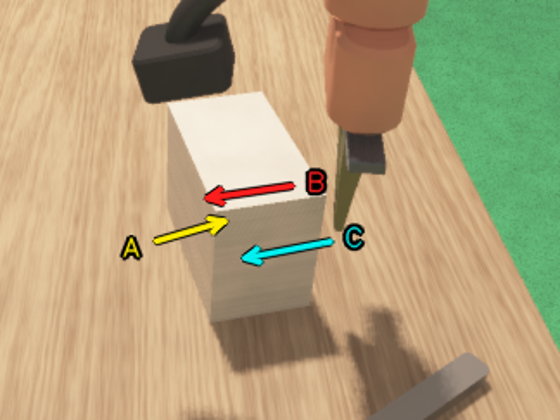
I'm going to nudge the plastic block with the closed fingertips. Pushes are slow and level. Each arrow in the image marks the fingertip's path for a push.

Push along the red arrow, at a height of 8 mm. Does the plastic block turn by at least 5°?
Yes
